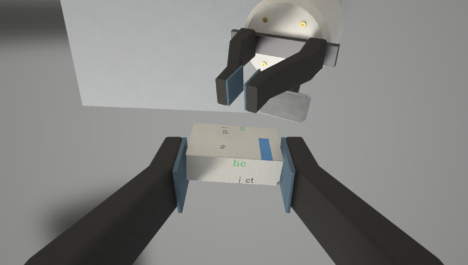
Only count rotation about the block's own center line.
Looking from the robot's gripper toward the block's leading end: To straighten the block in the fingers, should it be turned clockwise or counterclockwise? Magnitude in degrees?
5 degrees counterclockwise

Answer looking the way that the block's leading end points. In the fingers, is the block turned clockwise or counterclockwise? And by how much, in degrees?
5 degrees clockwise

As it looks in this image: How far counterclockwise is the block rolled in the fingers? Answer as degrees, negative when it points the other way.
-5

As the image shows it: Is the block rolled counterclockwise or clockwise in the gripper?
clockwise

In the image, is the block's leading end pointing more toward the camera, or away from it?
away
